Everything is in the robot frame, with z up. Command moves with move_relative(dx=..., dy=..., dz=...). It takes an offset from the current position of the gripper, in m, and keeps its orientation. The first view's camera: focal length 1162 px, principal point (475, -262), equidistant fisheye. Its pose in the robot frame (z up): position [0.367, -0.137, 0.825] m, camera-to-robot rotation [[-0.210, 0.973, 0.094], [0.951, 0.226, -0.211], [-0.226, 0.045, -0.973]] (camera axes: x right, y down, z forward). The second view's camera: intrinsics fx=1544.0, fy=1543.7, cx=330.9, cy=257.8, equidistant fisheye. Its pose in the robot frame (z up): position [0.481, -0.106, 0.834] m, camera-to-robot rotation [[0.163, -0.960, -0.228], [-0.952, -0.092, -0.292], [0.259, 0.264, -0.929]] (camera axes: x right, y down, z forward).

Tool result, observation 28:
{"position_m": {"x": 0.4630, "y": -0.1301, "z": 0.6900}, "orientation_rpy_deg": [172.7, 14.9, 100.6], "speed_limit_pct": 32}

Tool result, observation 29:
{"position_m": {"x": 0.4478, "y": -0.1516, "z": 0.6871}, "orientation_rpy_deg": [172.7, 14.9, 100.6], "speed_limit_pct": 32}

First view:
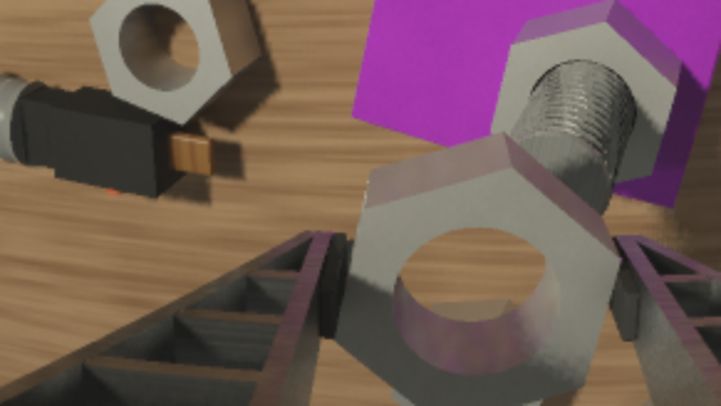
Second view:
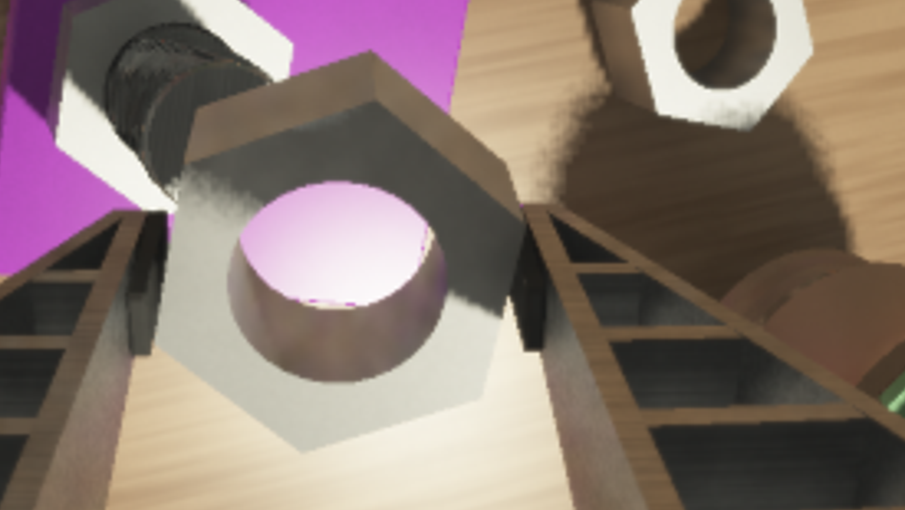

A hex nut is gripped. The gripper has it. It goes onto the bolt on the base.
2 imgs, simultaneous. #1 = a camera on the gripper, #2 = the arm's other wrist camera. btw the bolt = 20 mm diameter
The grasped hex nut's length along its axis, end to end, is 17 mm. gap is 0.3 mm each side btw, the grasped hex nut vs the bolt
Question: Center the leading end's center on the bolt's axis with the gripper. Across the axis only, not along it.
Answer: move_relative(dx=0.0014, dy=0.0062, dz=0.0000)
